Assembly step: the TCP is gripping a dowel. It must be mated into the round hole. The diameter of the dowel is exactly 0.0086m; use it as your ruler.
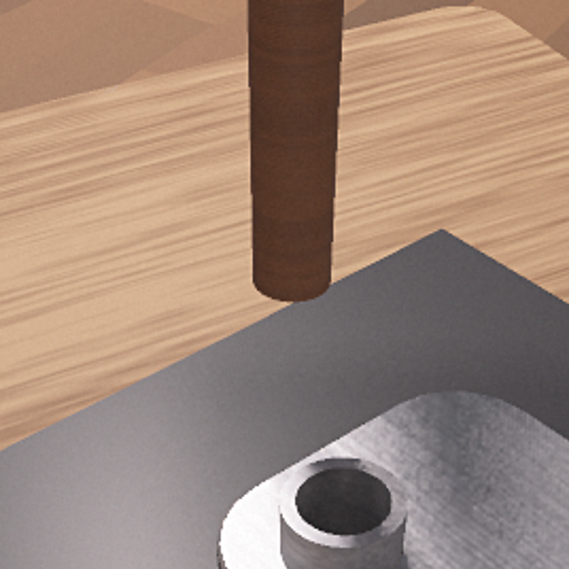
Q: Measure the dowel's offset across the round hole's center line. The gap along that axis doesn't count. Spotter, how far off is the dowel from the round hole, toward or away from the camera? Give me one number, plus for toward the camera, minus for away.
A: -23.3 mm
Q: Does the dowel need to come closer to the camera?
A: Yes.
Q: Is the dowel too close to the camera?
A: No.
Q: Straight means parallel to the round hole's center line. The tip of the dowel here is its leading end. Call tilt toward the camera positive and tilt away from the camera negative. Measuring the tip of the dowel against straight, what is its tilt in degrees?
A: +1.9°
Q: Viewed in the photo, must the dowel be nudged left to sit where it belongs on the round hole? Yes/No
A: No
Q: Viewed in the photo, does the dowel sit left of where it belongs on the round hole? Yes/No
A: Yes
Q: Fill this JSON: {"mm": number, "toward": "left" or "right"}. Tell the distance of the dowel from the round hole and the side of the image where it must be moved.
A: {"mm": 5.9, "toward": "right"}
